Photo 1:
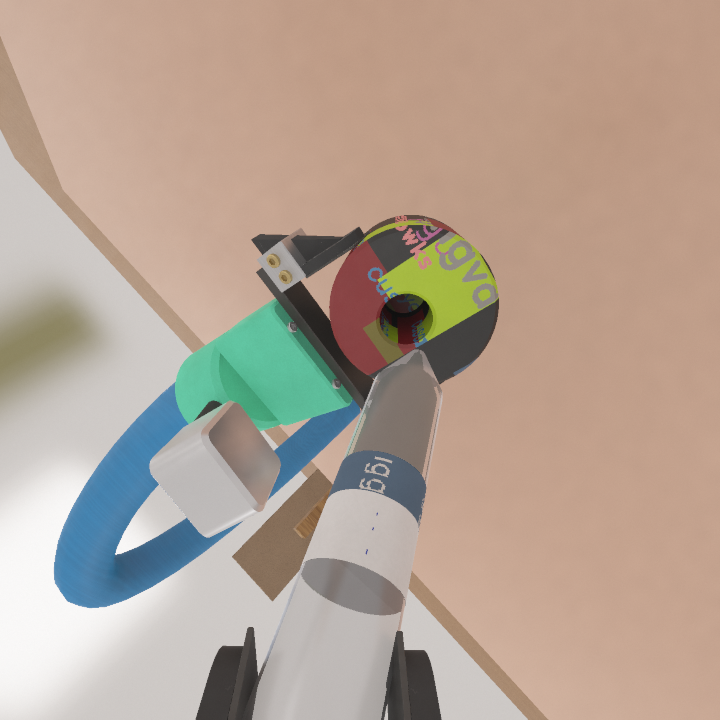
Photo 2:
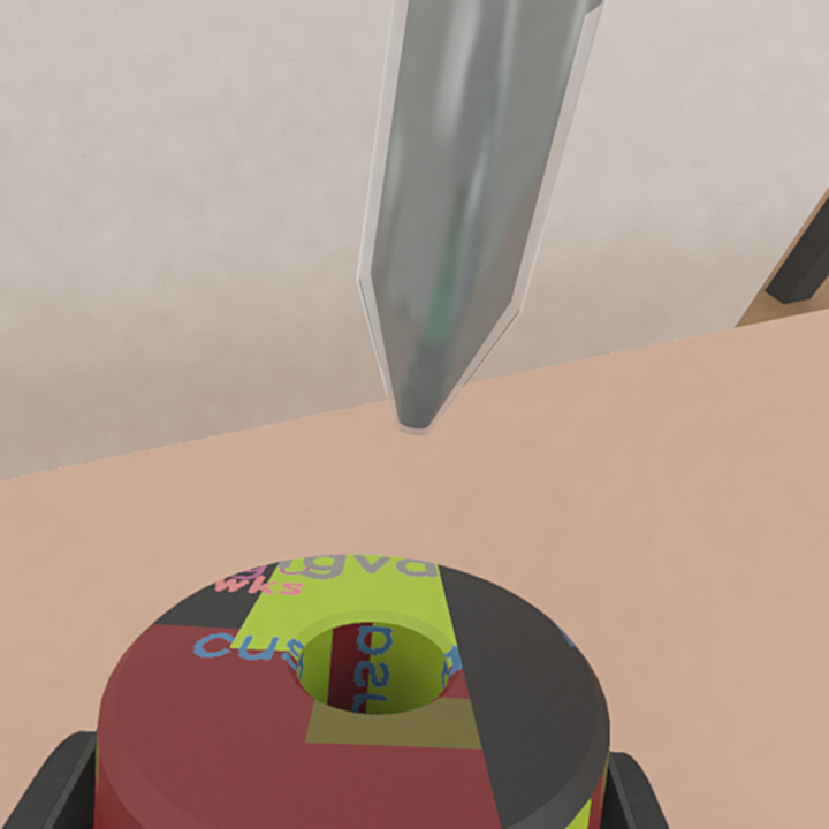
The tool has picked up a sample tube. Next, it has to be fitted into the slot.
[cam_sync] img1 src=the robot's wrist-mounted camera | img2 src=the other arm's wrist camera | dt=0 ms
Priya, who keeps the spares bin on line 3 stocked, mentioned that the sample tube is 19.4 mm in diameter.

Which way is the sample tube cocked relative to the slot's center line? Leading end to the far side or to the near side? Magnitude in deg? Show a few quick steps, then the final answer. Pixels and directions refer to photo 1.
Leading end at (417, 355)
50 mm back along its center line: (378, 494)
If it were straight, that would be at (431, 457)
The difference has a component of 41.2 px to the far side
At about 3.94 px/mm, that's 41.2 / 3.94 = 10.5 mm
Its back end leans asin(10.5 / 50) = 12° that way, so its leading end points to the near side
Answer: Near side, 12°
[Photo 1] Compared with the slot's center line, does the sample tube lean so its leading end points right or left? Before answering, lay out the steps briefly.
Leading end at (417, 355)
50 mm back along its center line: (378, 494)
If it were straight, that would be at (431, 457)
The difference has a component of 59.1 px left
At about 4.91 px/mm, that's 59.1 / 4.91 = 12.0 mm
Its back end leans asin(12.0 / 50) = 14° that way, so its leading end points right
Answer: Right
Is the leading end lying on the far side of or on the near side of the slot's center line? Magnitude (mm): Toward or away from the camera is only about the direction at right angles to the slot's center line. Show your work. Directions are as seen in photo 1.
Photo 1: leading end at (417, 355), slot at (406, 320)
Photo 2: leading end at (412, 427), slot at (374, 652)
Let g be the gap along the axis, d the offset away from photo 1's camera, and s the offset to the right in photo 1
s ≈ 2.5 mm
In photo 1 it looks 11.0 mm out along the axis: 0.32 g + 0.95 d - 0.02 s = 11.0
In photo 2 it looks 26.4 mm out along the axis: 0.85 g - 0.22 d + 0.48 s = 26.4
Solving: g = 30.0 mm, d = 1.5 mm
Answer: Far side, 1.5 mm
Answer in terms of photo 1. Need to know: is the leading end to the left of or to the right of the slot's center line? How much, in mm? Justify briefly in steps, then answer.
Leading end at (417, 355), slot at (406, 320)
Gap along the axis ≈ 30.2 mm
Pushed straight in, it lands at (413, 323)
Its miss has a component of 6.7 px right
Scale that way ≈ 2.7 px/mm
Offset = 6.7 / 2.7 = 2.5 mm
Answer: Right, 2.5 mm
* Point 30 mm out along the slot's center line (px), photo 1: (408, 351)
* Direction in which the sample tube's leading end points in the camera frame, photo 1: [0.28, -0.60, 0.75]
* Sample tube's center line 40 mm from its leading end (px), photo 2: (485, 61)
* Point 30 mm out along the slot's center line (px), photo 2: (393, 428)
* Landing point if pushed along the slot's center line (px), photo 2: (394, 647)
